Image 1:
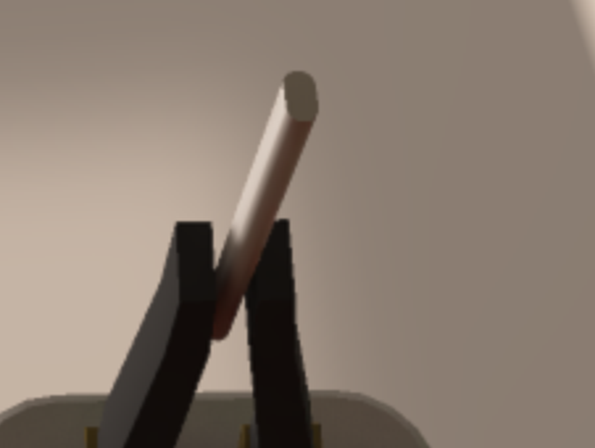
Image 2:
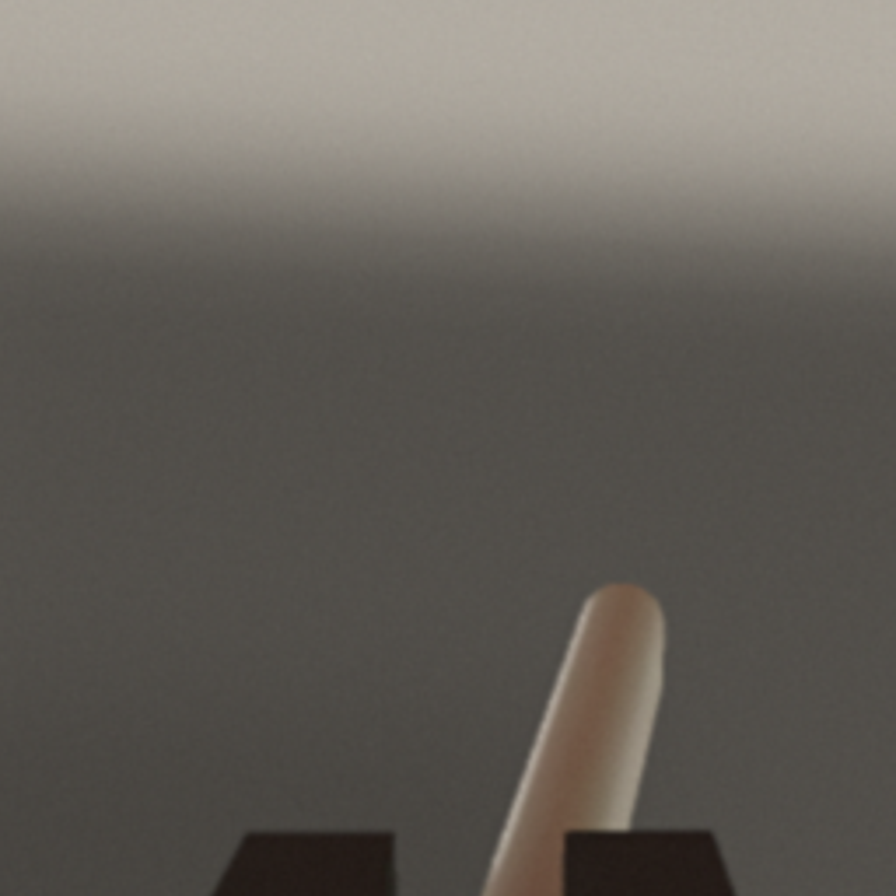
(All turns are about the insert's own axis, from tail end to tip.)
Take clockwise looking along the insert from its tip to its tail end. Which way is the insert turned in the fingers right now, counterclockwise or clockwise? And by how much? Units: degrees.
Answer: 2° counterclockwise

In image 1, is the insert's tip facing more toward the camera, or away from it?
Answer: toward
